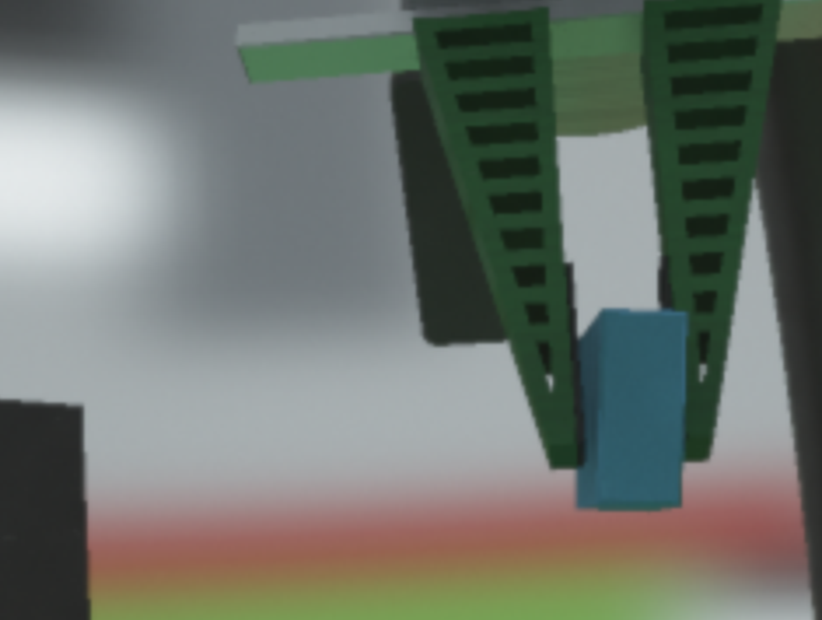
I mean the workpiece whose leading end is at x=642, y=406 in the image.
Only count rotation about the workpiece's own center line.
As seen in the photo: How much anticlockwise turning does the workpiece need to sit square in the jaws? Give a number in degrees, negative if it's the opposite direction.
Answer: 5
